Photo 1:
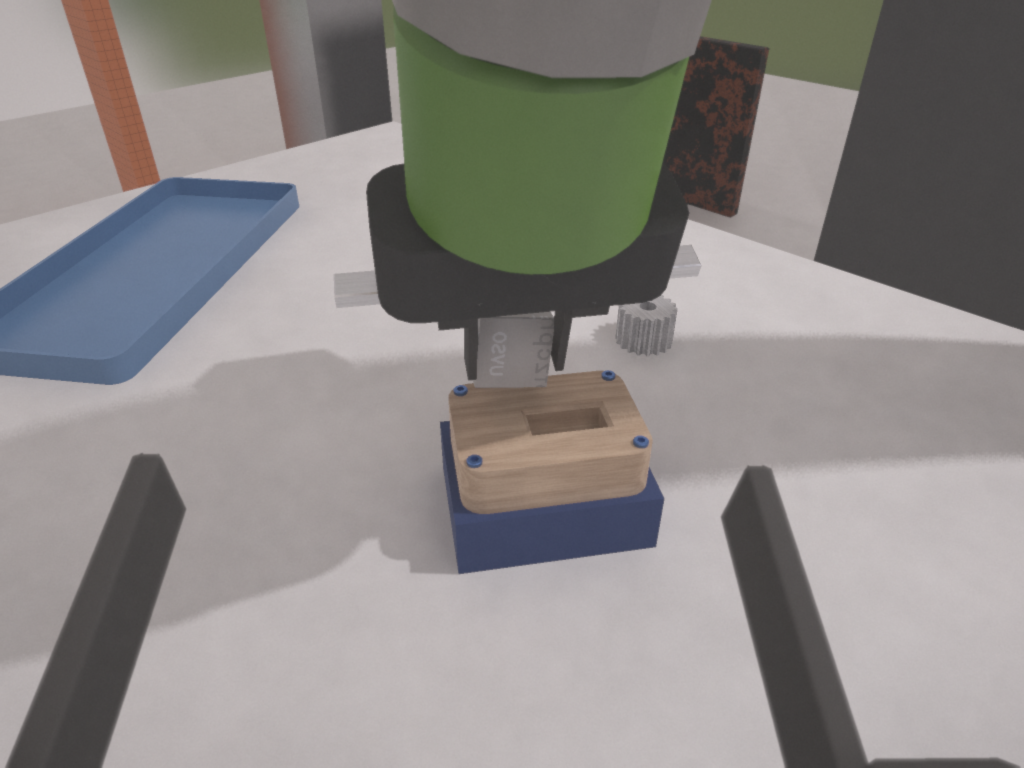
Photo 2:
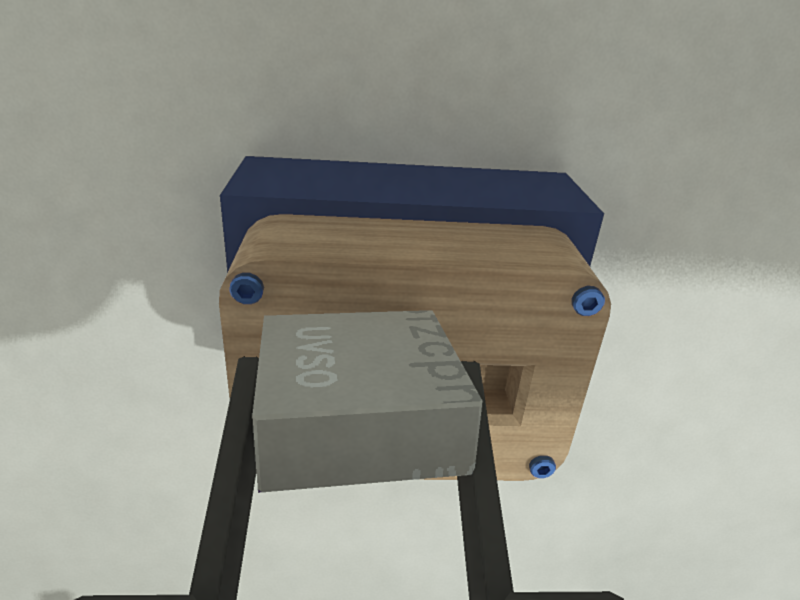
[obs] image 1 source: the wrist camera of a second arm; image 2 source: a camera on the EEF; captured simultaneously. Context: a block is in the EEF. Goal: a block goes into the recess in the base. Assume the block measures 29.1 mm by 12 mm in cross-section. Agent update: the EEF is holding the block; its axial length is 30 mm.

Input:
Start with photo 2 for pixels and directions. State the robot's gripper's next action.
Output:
Tilt the block's tail end 8 deg left and 7 deg away from the camera, pivoting on its leading end. Move the block 18.0 mm right and 20.4 mm away from the camera. Then guide it straight in.

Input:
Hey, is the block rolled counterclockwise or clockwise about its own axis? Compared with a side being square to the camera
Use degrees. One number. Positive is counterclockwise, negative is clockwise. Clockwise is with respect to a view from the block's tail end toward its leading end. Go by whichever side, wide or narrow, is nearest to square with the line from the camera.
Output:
-10

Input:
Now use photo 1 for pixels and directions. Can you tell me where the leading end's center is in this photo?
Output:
(508, 381)

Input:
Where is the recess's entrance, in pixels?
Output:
(566, 417)

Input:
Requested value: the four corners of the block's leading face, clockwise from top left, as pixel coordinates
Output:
(471, 375), (538, 375), (545, 387), (475, 387)

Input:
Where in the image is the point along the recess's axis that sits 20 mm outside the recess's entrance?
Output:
(569, 376)

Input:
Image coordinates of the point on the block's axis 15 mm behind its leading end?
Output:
(511, 347)

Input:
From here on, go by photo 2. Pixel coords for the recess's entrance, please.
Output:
(448, 394)

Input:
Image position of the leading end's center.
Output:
(349, 342)

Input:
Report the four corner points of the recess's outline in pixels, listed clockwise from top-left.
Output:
(376, 367), (525, 371), (514, 420), (373, 417)

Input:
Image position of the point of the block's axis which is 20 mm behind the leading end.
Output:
(362, 404)

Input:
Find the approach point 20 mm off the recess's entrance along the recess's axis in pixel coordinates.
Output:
(461, 468)

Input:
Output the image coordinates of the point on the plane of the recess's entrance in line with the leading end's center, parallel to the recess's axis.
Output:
(351, 319)

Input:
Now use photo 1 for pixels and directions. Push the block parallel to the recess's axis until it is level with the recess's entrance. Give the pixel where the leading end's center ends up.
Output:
(508, 396)
